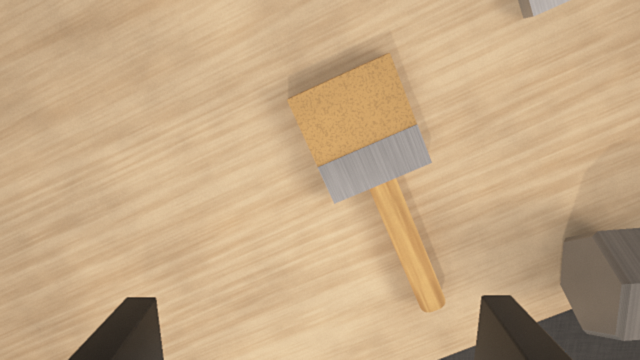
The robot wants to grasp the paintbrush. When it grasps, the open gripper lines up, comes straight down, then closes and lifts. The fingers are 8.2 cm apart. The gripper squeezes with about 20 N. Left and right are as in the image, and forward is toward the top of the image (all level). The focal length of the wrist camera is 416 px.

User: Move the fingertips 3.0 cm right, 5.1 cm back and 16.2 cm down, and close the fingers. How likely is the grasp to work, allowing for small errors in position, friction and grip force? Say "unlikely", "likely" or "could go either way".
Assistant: unlikely

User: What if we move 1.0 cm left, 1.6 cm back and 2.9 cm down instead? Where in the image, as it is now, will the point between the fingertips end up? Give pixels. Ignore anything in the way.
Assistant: [289, 323]

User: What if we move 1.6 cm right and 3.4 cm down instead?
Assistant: [366, 273]

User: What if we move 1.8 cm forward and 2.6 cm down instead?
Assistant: [318, 231]

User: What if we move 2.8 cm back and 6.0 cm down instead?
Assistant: [318, 304]

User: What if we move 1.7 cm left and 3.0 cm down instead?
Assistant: [266, 279]
